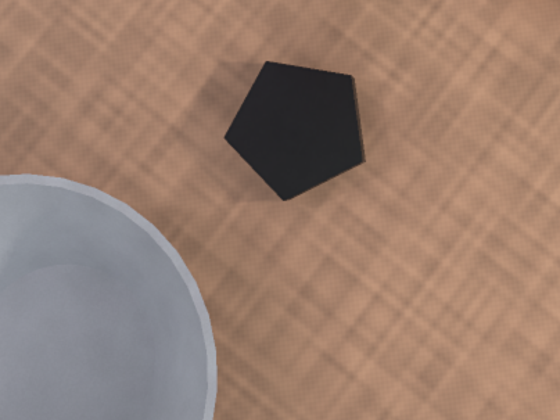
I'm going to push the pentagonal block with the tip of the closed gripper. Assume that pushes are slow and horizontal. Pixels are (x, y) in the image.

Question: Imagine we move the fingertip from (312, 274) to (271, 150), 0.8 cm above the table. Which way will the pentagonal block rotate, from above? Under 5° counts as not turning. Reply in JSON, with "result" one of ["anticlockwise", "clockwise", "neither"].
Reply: {"result": "clockwise"}
